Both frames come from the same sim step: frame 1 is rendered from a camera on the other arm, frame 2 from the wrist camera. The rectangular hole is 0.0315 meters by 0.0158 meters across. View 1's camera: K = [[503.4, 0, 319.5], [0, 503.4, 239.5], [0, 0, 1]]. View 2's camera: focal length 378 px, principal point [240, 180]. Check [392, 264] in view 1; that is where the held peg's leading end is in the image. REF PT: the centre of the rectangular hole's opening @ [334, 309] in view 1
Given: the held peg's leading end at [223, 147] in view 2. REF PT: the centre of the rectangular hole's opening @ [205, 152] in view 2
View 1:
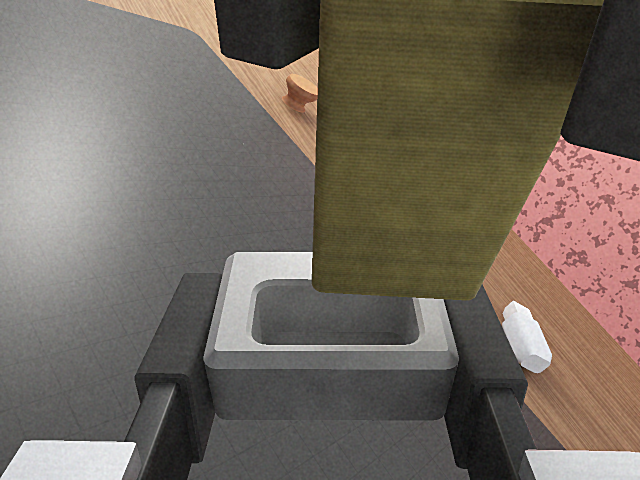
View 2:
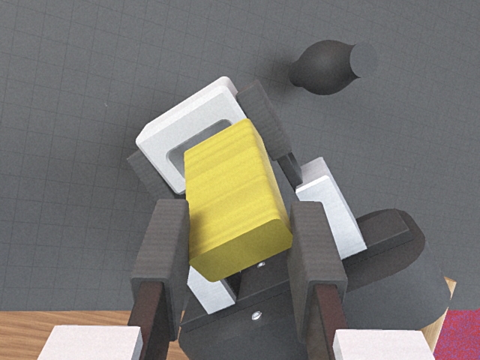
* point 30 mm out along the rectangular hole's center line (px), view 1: [337, 175]
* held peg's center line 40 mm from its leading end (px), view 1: [441, 74]
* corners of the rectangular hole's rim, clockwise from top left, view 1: [257, 282], [410, 282], [422, 341], [248, 341]
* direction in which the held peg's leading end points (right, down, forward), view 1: [-0.03, 0.61, 0.79]
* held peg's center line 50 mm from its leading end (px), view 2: [241, 245]
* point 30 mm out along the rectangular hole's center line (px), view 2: [196, 186]
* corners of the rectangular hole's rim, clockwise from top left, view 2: [164, 155], [226, 118], [247, 149], [186, 183]
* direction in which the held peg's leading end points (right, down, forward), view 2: [-0.14, -0.63, 0.76]
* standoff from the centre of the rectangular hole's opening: 1.04 cm
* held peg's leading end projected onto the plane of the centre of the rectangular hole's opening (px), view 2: [224, 137]
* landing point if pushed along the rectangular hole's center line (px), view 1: [388, 304]
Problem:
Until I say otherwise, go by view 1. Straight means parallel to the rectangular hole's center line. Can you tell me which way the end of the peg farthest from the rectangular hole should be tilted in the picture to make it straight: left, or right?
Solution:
Left
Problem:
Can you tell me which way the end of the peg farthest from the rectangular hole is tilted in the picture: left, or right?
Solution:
Right
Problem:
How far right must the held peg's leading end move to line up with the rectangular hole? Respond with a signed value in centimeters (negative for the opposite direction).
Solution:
-1.02
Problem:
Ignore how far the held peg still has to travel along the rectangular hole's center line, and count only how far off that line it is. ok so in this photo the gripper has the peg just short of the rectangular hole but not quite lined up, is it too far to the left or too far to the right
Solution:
too far to the right
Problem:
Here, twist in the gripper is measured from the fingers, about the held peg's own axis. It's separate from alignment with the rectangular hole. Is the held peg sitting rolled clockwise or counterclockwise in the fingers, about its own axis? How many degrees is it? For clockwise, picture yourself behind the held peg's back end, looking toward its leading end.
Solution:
counterclockwise, 29.7°
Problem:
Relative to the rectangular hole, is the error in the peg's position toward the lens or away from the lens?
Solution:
Away from the lens
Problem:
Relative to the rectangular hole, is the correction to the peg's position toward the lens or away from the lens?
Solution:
Toward the lens
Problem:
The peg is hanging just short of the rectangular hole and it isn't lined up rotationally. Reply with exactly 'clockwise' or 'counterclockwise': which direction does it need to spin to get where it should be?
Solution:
counterclockwise
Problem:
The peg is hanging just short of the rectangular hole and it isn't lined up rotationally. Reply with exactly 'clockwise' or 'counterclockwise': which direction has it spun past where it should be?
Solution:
clockwise
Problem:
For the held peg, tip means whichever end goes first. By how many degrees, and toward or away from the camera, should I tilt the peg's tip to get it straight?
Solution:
14.5 degrees, toward the camera.
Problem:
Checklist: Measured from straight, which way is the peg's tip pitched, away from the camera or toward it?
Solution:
The tip is pitched 14.5° away from the camera.
